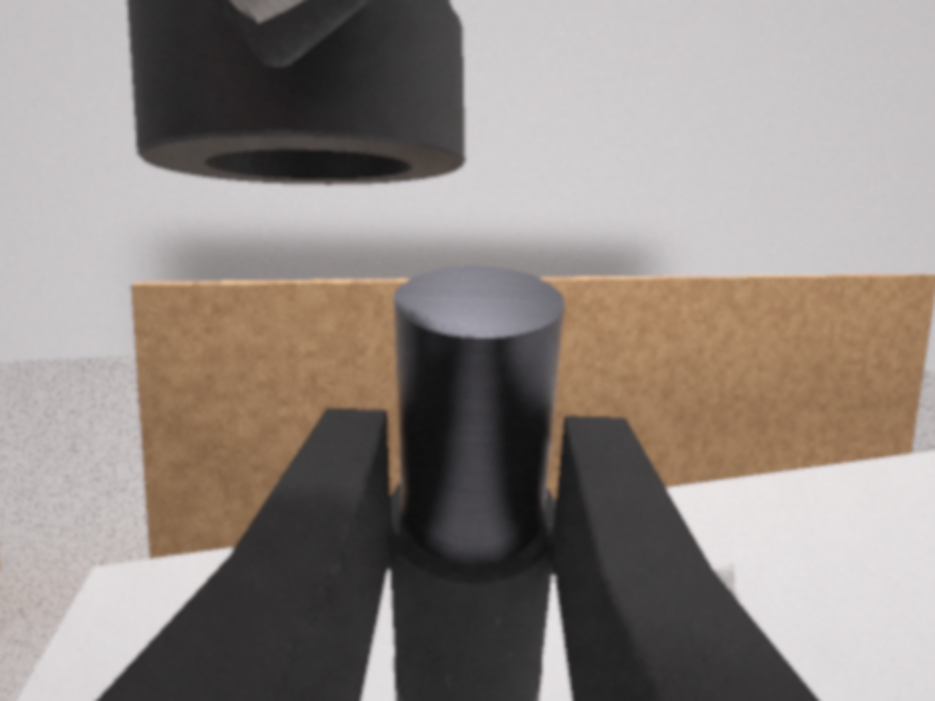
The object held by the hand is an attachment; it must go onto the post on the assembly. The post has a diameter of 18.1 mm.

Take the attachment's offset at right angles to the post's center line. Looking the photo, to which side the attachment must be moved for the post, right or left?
Right
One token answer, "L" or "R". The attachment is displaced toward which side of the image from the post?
L
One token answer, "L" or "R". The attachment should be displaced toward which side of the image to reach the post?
R
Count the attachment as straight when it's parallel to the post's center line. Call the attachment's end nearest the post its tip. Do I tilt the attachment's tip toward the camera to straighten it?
No.
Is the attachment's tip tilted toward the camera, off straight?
Yes.
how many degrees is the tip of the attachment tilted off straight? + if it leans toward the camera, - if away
+20°
